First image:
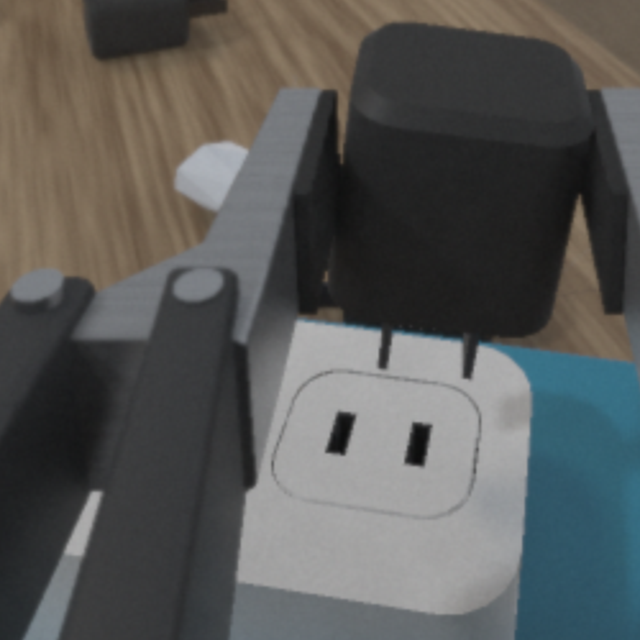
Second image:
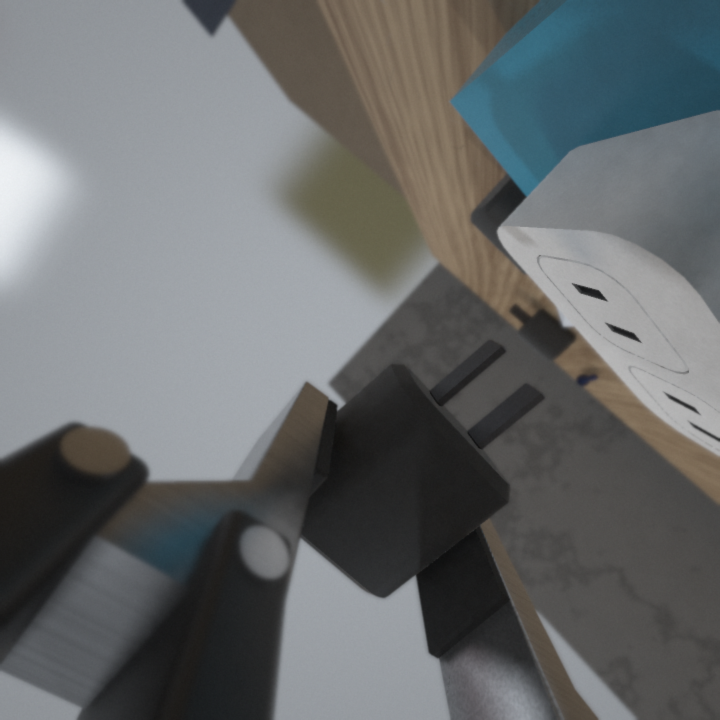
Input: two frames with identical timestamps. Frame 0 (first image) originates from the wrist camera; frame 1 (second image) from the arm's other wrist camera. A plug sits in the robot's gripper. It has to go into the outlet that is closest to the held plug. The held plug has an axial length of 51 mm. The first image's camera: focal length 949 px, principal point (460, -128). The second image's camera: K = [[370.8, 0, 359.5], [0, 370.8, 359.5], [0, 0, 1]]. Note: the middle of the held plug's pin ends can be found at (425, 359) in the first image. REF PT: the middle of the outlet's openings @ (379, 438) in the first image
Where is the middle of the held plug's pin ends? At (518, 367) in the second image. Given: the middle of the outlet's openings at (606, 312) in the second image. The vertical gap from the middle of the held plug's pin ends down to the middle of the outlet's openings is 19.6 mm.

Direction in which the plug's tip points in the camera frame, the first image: [-0.14, 0.94, 0.32]
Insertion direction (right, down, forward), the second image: [0.67, -0.72, -0.20]
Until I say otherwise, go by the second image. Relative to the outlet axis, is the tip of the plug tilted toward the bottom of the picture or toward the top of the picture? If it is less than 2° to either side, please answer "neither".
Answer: Down
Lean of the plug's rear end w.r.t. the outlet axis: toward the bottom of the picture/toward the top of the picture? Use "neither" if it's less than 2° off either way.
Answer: Up
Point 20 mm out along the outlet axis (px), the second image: (530, 383)
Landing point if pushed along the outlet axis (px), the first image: (420, 460)
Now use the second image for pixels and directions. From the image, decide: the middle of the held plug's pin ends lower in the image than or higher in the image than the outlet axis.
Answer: Higher
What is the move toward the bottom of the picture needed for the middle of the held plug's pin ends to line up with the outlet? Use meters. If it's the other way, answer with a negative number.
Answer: +0.004
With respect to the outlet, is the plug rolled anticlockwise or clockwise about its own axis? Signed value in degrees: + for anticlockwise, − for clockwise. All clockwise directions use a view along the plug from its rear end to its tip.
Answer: +7
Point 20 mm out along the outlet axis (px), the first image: (382, 336)
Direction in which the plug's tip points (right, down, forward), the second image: [0.73, -0.67, -0.14]
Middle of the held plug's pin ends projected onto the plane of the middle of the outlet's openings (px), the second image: (597, 291)
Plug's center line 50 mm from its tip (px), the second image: (334, 520)
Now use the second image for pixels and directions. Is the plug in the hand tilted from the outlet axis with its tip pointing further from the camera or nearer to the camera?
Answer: Further
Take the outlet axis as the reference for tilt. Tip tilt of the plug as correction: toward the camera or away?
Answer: As correction, the tip should be tilted 5° toward the camera.
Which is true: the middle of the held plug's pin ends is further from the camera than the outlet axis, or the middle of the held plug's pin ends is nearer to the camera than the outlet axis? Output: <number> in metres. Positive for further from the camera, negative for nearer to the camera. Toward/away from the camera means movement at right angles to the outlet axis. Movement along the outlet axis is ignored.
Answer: -0.007
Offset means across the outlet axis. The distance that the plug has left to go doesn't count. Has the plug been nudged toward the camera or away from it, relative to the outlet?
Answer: Toward it
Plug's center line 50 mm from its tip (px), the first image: (473, 75)
